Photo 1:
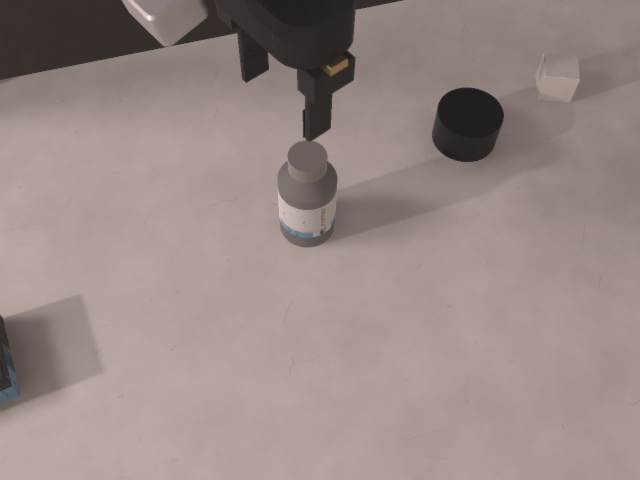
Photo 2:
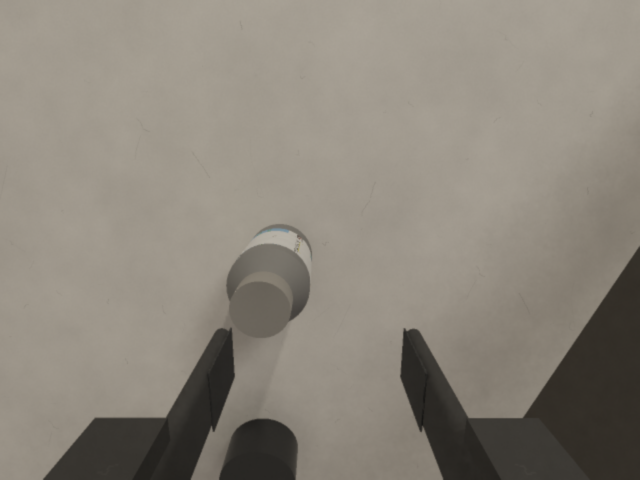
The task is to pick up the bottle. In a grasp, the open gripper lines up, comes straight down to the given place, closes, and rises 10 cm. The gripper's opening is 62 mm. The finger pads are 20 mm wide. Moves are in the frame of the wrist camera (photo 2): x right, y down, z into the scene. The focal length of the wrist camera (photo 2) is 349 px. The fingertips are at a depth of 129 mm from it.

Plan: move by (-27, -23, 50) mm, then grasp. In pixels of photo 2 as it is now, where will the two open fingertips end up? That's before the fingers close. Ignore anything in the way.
(204, 275) and (325, 276)

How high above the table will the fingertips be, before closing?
66 mm

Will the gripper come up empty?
No.

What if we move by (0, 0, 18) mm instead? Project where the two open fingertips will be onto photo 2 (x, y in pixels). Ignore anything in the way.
(243, 339) and (391, 339)

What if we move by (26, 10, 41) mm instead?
(308, 345) and (435, 346)

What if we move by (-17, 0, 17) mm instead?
(202, 339) and (351, 339)

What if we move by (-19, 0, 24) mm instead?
(203, 334) and (345, 335)

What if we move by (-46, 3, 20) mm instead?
(136, 345) and (281, 345)

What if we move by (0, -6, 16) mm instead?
(243, 326) and (392, 326)

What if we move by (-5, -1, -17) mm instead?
(204, 366) and (398, 367)

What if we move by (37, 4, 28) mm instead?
(330, 341) and (468, 341)
